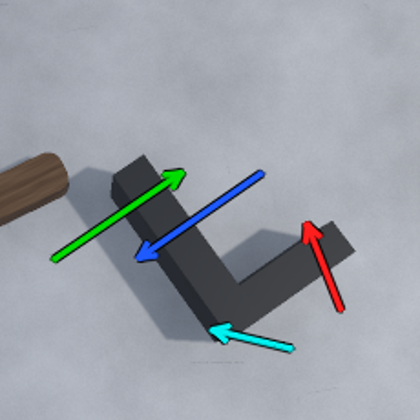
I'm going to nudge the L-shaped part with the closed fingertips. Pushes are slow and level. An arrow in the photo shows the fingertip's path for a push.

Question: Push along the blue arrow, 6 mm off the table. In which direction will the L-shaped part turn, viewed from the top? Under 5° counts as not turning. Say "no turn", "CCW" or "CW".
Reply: CCW
